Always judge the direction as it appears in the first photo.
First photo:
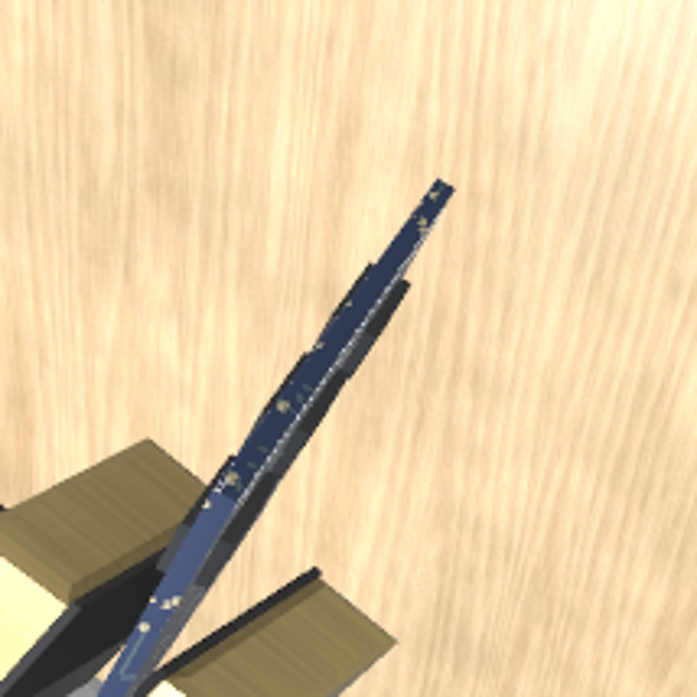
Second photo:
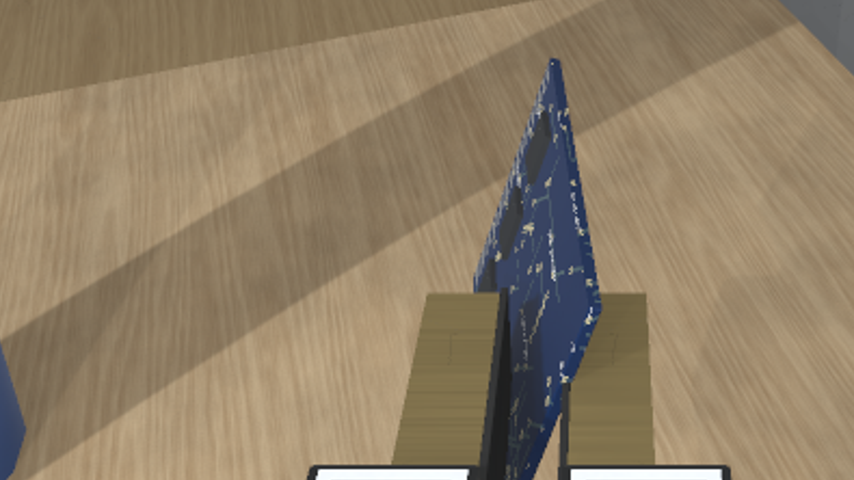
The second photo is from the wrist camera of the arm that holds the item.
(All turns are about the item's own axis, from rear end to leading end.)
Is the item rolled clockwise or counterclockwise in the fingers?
Counterclockwise
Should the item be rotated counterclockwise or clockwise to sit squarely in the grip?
Clockwise
